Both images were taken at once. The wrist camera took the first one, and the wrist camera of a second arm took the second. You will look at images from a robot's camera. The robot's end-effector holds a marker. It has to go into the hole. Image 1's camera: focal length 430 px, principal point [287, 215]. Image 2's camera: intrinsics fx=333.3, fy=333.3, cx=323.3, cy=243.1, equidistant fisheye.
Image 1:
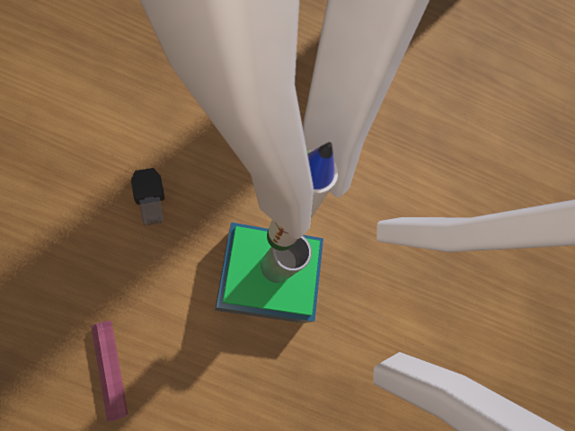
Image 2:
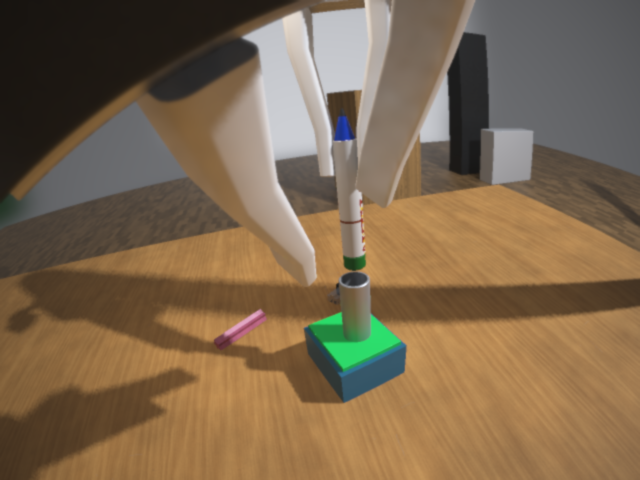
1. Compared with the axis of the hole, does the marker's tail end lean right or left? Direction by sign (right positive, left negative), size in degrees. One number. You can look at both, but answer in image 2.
-0.4

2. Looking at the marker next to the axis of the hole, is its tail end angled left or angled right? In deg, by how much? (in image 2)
0.4° left

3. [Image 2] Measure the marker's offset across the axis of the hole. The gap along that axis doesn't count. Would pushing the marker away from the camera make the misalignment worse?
Yes

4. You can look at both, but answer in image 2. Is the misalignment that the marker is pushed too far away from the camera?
Yes

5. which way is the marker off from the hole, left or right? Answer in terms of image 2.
right

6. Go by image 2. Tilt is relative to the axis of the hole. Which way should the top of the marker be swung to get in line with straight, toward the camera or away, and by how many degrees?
Toward the camera, 3.1°

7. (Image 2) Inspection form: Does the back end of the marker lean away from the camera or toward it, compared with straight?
The back end leans 3.1° away from the camera.
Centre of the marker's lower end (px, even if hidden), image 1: [281, 236]
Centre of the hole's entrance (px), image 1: [292, 251]
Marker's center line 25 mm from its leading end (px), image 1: [289, 221]
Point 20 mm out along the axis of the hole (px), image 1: [302, 242]
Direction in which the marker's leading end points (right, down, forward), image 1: [-0.15, 0.30, 0.94]
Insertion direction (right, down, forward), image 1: [-0.19, 0.27, 0.94]
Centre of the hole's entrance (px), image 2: [354, 278]
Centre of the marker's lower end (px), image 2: [354, 266]
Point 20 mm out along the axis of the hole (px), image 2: [352, 248]
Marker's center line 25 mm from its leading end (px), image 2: [352, 227]
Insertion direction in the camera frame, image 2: [0.10, 0.90, 0.43]
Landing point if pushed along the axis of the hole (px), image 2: [355, 271]
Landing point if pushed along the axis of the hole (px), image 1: [279, 238]

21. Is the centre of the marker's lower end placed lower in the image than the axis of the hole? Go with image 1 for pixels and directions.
No
